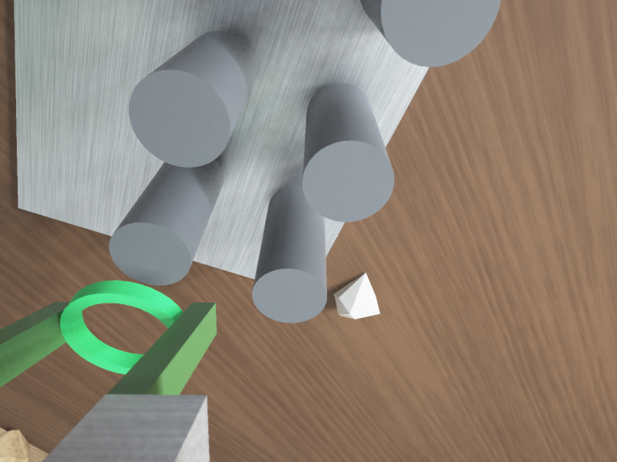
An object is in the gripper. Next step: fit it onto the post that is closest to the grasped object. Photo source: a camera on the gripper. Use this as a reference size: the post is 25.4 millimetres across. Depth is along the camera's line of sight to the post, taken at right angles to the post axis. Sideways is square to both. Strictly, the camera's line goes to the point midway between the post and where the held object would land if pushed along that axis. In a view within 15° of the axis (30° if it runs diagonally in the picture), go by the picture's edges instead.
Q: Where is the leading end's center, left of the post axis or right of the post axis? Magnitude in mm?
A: right, 4.1 mm
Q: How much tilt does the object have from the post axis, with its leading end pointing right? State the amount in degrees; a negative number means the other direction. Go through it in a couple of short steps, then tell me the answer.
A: Leading end at (131, 323)
10 mm back along its center line: (117, 352)
If it were straight, that would be at (117, 352)
The difference has a component of 0.0 px left
At about 4.01 px/mm, that's 0.0 / 4.01 = 0.0 mm
Its rear end leans asin(0.0 / 10) = 0° that way
So: 0
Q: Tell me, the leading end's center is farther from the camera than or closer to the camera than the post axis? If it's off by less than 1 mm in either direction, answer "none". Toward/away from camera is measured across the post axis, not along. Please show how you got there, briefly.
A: Leading end at (131, 323), post at (150, 255)
Gap along the axis ≈ 21.7 mm
Pushed straight on, it lands at (156, 273)
Its miss has a component of 13.6 px farther from the camera
Scale that way ≈ 2.28 px/mm
Offset = 13.6 / 2.28 = 6.0 mm
So: farther
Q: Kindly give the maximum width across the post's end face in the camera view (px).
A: 85 px
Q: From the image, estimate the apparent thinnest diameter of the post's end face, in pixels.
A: 59 px
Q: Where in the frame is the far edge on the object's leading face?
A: (114, 355)
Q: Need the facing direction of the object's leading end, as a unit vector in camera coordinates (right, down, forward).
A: [0.02, -0.57, 0.82]
